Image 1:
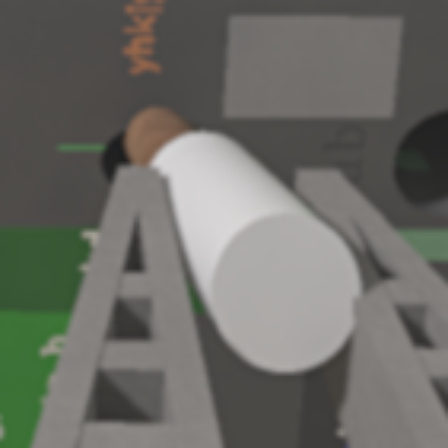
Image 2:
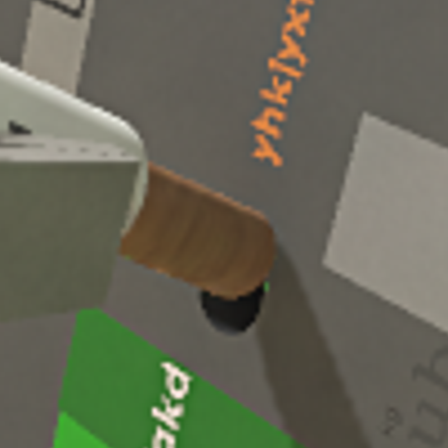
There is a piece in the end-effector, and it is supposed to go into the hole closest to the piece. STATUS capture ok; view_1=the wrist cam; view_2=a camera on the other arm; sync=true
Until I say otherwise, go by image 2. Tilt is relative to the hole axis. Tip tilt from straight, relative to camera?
11° away from the camera.

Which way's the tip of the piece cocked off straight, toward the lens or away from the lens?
Away

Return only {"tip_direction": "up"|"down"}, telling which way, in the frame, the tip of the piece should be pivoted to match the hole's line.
{"tip_direction": "up"}

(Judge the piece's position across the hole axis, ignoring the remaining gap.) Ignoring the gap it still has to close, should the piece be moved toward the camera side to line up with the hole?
No

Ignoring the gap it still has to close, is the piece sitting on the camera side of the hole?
Yes

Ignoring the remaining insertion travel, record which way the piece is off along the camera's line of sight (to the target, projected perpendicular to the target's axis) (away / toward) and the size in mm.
Toward, 3 mm

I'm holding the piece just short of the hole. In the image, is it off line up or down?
up

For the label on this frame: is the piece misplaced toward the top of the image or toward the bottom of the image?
Top

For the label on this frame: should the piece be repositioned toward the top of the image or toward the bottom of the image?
Bottom
